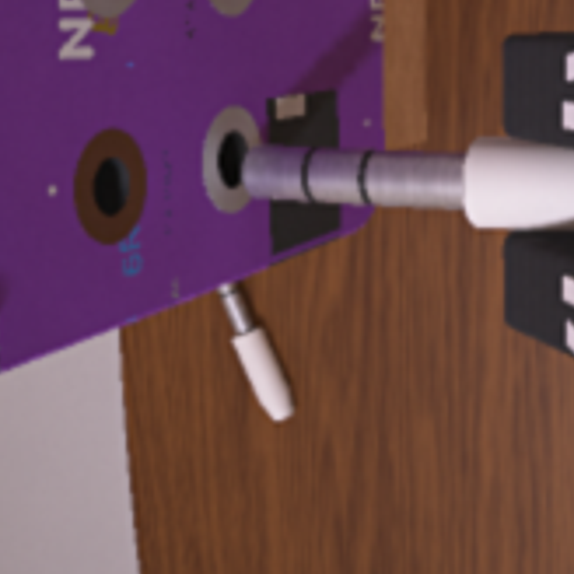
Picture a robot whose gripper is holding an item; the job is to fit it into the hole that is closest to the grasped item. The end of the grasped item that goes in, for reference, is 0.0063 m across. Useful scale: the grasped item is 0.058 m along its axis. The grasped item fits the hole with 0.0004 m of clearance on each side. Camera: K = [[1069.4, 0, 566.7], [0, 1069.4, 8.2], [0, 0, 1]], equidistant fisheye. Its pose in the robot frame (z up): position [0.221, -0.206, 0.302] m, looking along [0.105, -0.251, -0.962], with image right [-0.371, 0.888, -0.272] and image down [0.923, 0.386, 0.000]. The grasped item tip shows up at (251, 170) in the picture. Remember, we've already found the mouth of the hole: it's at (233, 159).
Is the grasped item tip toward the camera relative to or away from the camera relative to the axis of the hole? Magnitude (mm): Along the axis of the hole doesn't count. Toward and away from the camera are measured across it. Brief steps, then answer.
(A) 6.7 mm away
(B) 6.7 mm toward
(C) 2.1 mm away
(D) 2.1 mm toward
Tip at (251, 170), hole at (233, 159)
Gap along the axis ≈ 1.4 mm
Pushed straight in, it lands at (241, 170)
Its miss has a component of 9.3 px away from the camera
Scale that way ≈ 4.47 px/mm
Offset = 9.3 / 4.47 = 2.1 mm
=> C
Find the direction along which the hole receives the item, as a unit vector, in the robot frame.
[0.39, -0.92, 0.00]
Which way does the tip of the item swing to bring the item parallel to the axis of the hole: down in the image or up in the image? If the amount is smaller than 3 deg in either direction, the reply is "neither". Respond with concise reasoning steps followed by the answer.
Tip at (251, 170)
30 mm back along its center line: (480, 181)
If it were straight, that would be at (482, 186)
The difference has a component of 4.8 px up in the image
At about 9.06 px/mm, that's 4.8 / 9.06 = 0.5 mm
Its back end leans asin(0.5 / 30) = 1° that way, so its tip points down in the image
=> neither
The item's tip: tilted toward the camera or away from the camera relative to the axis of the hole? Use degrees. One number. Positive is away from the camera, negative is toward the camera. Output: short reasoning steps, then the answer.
If it were straight, the item would be seen about 58° from end-on
It's seen about 56° from end-on
Its back end leans 58 - 56 = 2° toward the camera, so its tip points away from the camera
=> 2
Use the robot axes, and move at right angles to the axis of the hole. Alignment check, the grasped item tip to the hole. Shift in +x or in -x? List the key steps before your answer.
Move down in the image ≈ -1.2 mm, along [0.91, 0.38, 0.17]
Move away from the camera ≈ -2.1 mm, along [0.16, 0.07, -0.99]
x: -1.2 × 0.91 + -2.1 × 0.16 = -1.4 mm
=> -x
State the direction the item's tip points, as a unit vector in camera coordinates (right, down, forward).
[-0.96, 0.02, 0.29]
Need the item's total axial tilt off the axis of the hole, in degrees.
2 deg
